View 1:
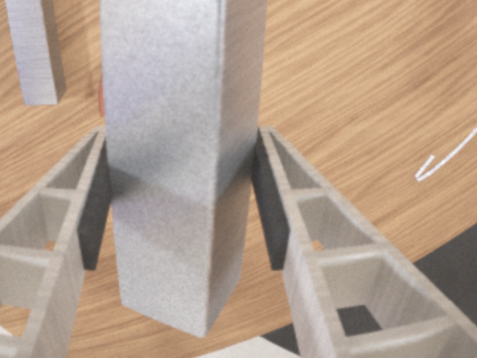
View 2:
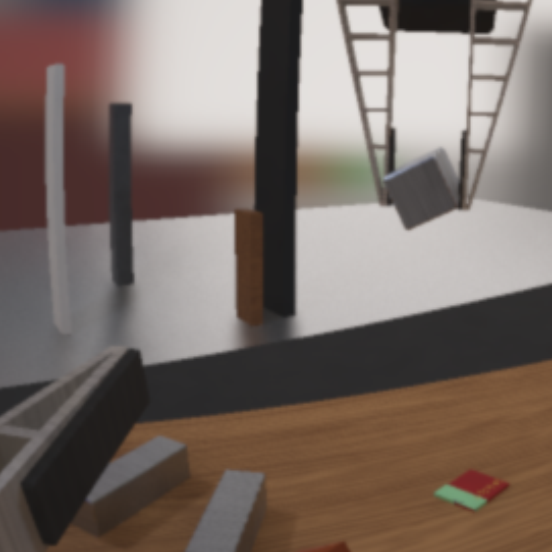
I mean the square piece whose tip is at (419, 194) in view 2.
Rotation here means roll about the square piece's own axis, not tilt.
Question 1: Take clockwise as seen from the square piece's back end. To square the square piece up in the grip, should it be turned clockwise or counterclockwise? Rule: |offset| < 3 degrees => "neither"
Counterclockwise

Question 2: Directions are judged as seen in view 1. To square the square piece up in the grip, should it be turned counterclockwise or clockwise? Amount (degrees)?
27 degrees counterclockwise
